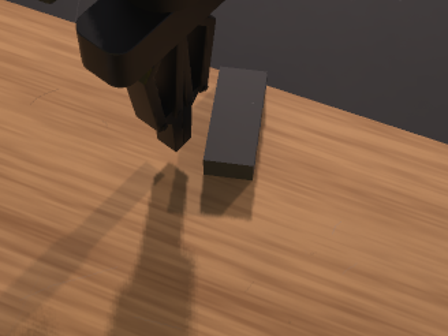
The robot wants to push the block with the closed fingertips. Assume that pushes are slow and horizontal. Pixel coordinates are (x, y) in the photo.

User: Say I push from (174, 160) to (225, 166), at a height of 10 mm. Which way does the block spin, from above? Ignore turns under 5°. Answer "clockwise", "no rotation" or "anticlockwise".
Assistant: anticlockwise
